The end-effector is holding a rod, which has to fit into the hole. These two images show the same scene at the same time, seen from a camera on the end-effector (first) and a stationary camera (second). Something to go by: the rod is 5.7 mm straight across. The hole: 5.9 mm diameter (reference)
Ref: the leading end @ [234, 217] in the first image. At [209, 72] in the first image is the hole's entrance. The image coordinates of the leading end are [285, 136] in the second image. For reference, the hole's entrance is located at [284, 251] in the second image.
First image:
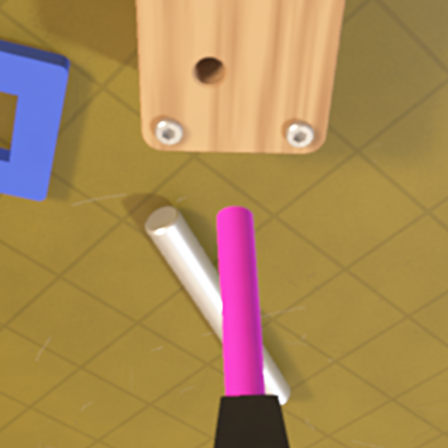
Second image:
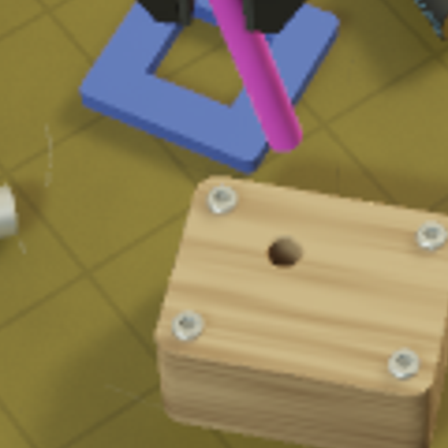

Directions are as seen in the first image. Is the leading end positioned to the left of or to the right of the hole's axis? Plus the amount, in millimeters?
4.2 mm right

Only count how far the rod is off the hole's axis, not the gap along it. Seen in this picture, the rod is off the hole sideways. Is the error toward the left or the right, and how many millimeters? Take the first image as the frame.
Toward the right, 4.2 mm

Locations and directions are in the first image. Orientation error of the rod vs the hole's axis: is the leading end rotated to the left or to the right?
left

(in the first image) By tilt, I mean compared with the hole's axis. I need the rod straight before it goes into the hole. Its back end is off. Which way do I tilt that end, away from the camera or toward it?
Toward the camera.

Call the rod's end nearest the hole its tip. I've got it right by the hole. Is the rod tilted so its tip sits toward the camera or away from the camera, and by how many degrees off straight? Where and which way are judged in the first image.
Tip toward the camera, 11°

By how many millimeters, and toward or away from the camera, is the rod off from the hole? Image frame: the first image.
1.7 mm toward the camera.

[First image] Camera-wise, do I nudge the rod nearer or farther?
farther
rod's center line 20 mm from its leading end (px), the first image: [241, 326]
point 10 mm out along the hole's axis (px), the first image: [209, 103]
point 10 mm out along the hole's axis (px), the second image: [283, 221]
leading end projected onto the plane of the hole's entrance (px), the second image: [289, 273]
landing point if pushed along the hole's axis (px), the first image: [231, 64]

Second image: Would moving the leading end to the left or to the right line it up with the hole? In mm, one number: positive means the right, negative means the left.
-0.8

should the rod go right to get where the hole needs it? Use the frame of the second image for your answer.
no

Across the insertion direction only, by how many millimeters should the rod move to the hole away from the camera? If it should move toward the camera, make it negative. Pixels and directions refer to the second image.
+4.5 mm

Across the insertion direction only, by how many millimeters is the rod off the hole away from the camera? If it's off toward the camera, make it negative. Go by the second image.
-4.5 mm
